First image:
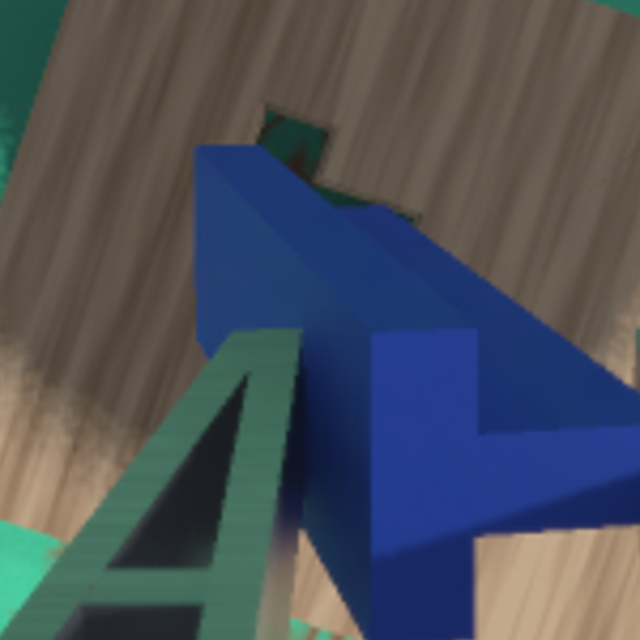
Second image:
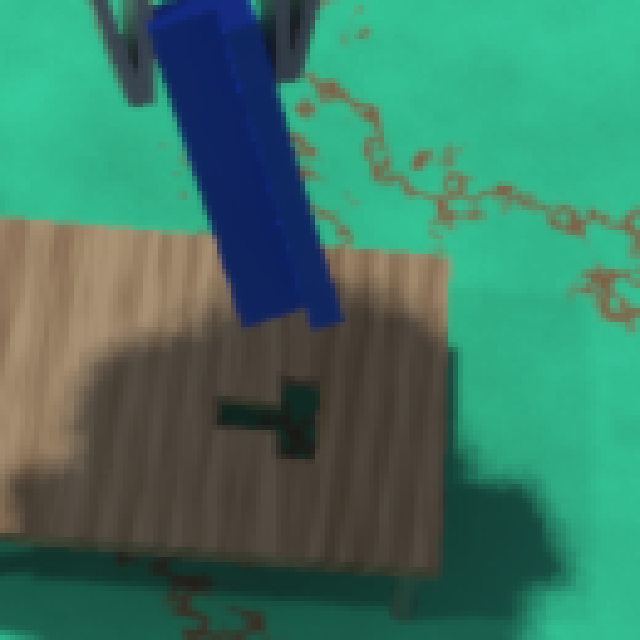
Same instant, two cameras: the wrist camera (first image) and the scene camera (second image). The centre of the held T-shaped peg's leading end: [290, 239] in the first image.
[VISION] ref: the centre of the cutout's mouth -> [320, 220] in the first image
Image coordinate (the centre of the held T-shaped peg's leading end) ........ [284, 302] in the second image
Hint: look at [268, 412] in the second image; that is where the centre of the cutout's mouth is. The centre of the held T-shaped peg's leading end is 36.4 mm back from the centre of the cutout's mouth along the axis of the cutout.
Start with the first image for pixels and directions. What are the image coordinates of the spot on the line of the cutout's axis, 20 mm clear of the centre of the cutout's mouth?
[306, 237]
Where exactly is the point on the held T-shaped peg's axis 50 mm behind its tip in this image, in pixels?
[403, 354]
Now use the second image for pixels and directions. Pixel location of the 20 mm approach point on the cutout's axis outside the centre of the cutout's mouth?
[276, 350]
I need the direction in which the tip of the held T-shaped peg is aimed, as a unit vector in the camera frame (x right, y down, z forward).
[0.17, 0.72, 0.67]
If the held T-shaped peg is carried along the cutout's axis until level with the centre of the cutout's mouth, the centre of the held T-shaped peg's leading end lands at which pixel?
[271, 418]
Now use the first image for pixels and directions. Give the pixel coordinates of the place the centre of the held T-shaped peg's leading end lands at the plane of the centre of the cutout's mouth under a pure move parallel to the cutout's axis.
[318, 208]
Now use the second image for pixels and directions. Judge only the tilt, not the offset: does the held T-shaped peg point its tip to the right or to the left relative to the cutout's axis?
right
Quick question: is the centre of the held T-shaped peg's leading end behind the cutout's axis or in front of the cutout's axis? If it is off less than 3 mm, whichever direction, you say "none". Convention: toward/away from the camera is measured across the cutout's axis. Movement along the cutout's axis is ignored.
none
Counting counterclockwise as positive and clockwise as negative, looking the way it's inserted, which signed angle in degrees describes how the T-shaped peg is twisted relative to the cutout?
18.9°
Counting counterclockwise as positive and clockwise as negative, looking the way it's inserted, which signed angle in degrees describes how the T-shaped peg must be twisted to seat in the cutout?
-18.9°
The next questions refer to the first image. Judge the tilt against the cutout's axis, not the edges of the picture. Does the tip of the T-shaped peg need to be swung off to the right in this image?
Yes.
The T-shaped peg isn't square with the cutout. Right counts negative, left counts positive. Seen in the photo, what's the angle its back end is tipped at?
-14.3°
